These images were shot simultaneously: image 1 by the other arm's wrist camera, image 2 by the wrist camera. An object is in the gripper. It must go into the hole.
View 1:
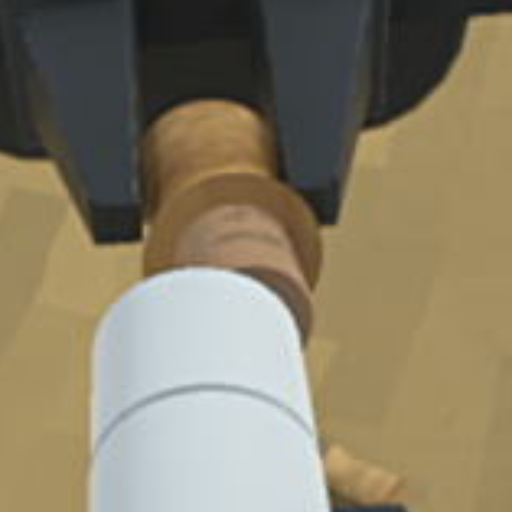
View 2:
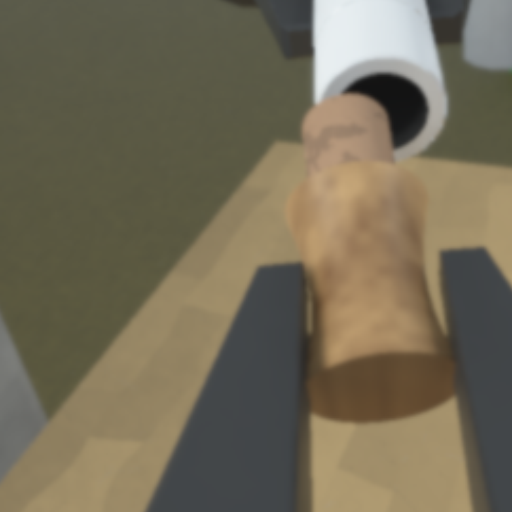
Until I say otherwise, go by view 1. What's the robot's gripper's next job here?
Swing the object's rear end 4° to the right and 11° nearer to the camera, pivoting on its tip. Move the object 5.9 mm to the left and 0.7 mm further from the camera. Then guide it straight in.
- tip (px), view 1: (251,324)
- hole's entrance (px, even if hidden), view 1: (195,353)
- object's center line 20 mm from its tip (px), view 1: (229,250)
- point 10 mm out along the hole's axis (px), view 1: (191,296)
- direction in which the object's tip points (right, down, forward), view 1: [0.06, 0.56, -0.83]
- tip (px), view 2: (344,124)
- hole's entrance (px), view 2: (381,114)
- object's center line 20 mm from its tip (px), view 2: (359,228)
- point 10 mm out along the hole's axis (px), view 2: (386,153)
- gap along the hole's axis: 3.0 mm
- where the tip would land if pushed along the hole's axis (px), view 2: (344,112)
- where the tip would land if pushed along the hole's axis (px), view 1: (253,342)
